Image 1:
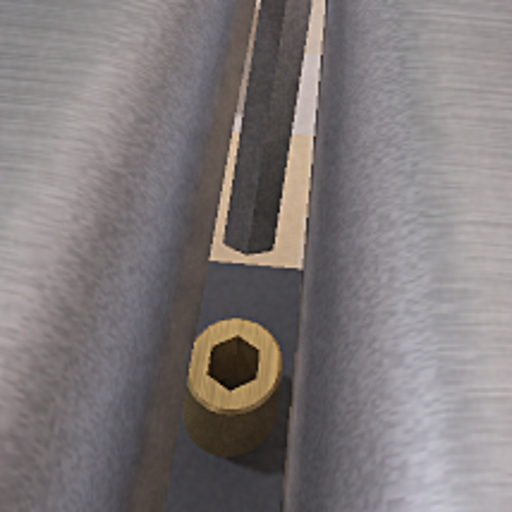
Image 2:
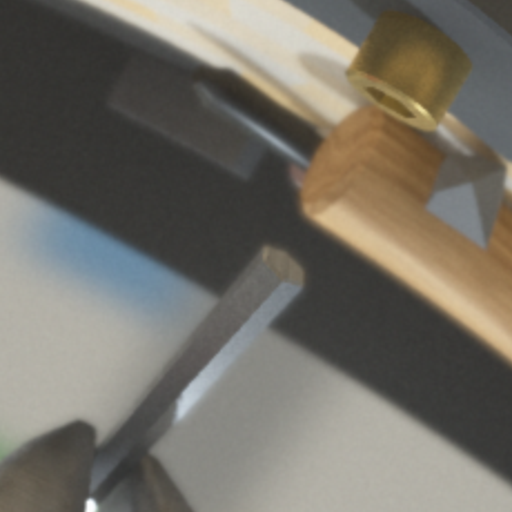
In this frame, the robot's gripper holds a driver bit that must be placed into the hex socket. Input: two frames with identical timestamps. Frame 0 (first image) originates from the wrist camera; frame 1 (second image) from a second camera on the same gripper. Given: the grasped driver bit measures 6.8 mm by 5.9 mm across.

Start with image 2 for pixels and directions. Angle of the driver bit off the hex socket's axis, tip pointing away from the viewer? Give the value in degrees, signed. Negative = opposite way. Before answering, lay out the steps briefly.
If it were straight, the driver bit would be seen about 94° from end-on
It's seen about 115° from end-on
Its back end leans 115 - 94 = 21° away from the viewer, so its tip points toward the viewer
So: -21
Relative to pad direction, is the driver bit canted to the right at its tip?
Yes
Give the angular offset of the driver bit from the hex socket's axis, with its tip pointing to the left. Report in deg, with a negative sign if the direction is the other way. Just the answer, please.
-9
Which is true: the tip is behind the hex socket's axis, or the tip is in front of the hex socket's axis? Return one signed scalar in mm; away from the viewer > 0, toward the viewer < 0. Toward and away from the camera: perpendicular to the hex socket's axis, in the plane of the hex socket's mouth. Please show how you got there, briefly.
Image 2: tip at [285, 264], hex socket at [389, 102]
Image 1: tip at [248, 241], hex socket at [234, 362]
Let g be the gap along the axis, d the offset away from image 2's camera, and s the offset to the right in image 2
s ≈ -0.4 mm
In image 2 it looks 22.4 mm out along the axis: 0.98 g + 0.22 d = 22.4
In image 1 it looks 12.0 mm out along the axis: 0.54 g + 0.83 d - 0.17 s = 12.0
Solving: g = 23.0 mm, d = -0.6 mm
So: -0.6
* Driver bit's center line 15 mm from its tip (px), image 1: [268, 116]
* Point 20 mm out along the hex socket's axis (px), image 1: [242, 255]
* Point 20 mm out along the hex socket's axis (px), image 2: [303, 243]
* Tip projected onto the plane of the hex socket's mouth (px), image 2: [386, 99]
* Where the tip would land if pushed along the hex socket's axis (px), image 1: [238, 367]
